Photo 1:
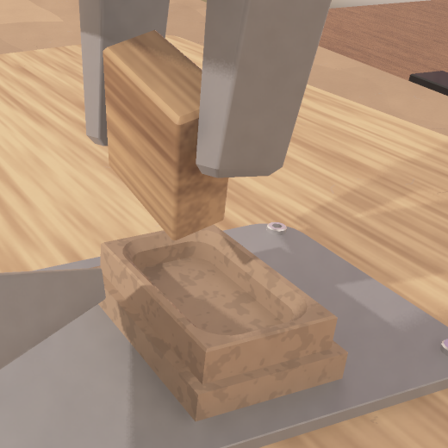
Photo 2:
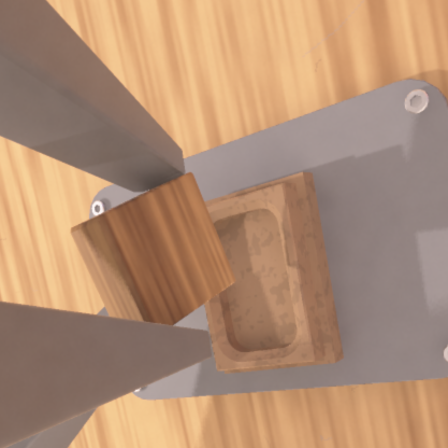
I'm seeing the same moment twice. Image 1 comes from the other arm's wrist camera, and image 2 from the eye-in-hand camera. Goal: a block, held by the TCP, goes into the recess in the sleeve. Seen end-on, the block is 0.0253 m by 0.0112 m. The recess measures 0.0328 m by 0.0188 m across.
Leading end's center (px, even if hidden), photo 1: (163, 192)
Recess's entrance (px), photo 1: (208, 275)
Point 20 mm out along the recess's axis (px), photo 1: (218, 178)
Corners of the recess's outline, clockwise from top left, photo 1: (124, 246), (204, 230), (306, 309), (213, 333)
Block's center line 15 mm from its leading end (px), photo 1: (164, 133)
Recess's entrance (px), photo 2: (247, 283)
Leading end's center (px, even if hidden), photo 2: (199, 232)
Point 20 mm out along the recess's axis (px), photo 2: (203, 293)
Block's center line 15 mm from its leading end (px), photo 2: (155, 258)
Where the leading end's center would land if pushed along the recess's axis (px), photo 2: (226, 230)
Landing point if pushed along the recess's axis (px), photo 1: (159, 247)
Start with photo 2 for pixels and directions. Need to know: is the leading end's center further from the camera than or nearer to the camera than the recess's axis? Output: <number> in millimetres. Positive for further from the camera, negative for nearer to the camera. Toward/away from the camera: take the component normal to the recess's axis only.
3.8
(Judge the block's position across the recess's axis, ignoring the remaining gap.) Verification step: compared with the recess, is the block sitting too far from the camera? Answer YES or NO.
YES
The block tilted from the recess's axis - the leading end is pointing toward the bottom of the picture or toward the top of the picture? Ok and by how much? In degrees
Up, 17°
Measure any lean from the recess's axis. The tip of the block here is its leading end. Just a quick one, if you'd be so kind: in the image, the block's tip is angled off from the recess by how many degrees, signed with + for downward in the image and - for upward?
-17°
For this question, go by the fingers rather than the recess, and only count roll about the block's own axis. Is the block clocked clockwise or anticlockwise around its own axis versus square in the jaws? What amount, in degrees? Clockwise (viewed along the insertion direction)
Clockwise, 5°
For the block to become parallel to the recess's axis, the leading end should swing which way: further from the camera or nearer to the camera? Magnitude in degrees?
Further, 11°
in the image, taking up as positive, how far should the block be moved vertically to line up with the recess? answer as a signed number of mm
-13.1 mm
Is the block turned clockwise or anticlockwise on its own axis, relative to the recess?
Anticlockwise
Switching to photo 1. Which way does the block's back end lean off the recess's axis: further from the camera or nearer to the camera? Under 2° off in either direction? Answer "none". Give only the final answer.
Nearer
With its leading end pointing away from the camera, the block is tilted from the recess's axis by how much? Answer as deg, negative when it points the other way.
20
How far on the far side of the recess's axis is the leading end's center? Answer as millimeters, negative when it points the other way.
9.5
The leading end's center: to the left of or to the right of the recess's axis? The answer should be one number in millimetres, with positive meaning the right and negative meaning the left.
-9.7
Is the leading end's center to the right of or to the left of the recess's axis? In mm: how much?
Left, 9.7 mm
